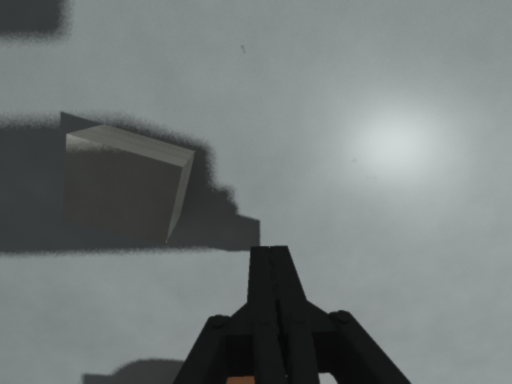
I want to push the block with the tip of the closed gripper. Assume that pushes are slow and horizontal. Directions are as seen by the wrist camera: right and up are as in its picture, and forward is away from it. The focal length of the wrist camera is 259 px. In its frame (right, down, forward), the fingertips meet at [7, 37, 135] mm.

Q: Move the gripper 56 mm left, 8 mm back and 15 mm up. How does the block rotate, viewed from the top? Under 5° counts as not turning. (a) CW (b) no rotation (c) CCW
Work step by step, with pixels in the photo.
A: The push goes from [268, 262] to [154, 236].
In the photo, it goes mostly left.
The center of mass is at [134, 182]. Projected to the push's height, it's at [128, 187].
The push's line passes below the center of mass.
Pushing left, below the center of mass, turns it clockwise.
Answer: a
